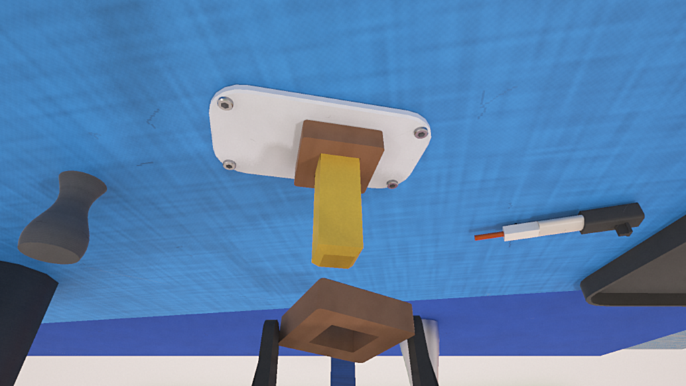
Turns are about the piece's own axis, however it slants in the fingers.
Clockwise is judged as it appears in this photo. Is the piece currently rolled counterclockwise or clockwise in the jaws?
Clockwise
